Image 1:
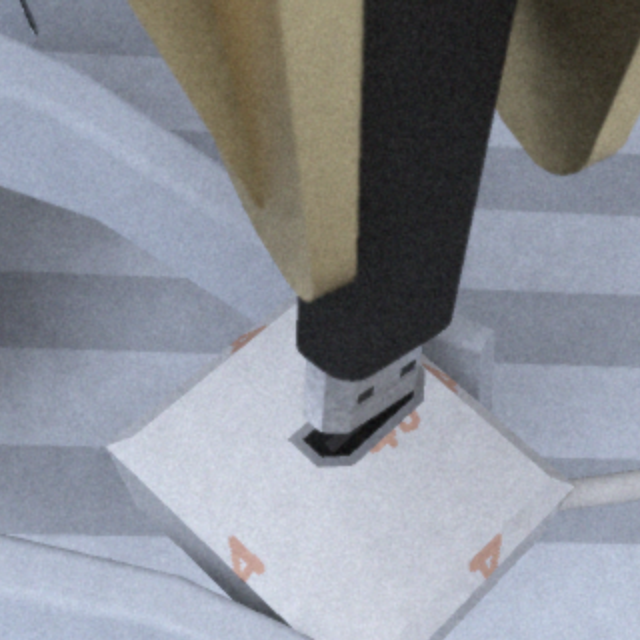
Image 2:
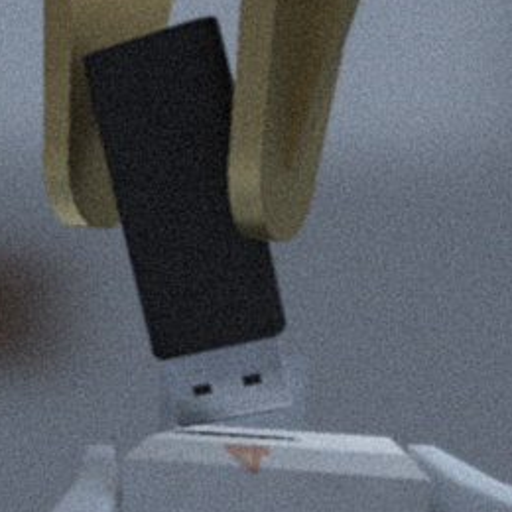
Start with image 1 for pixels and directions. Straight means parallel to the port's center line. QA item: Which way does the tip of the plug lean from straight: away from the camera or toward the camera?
The tip leans 19° toward the camera.
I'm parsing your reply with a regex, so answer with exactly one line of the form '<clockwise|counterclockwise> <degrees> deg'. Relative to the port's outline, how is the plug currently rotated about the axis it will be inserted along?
clockwise 2 deg
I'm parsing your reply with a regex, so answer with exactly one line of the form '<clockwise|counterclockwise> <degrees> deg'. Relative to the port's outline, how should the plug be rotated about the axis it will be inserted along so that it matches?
counterclockwise 2 deg
